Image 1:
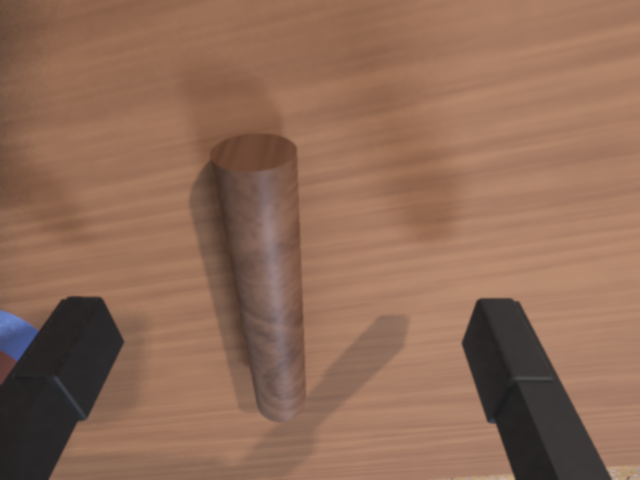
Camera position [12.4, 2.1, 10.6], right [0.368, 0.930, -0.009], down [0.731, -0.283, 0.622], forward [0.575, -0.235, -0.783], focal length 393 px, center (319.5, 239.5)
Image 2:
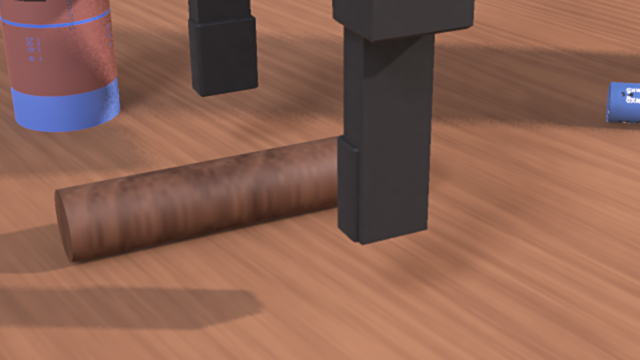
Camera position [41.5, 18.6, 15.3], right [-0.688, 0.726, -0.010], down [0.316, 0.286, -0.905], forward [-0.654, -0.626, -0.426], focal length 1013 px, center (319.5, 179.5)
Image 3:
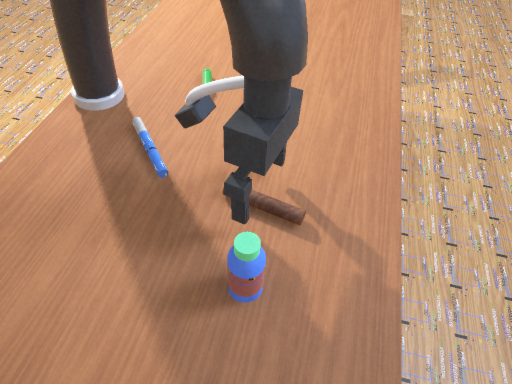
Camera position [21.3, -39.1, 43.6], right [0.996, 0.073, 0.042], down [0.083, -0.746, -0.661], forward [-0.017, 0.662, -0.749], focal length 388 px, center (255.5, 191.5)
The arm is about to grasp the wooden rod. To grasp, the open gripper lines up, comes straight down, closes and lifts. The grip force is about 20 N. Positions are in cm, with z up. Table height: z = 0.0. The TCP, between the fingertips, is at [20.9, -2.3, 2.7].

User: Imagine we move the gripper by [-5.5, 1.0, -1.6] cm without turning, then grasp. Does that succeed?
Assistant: Yes
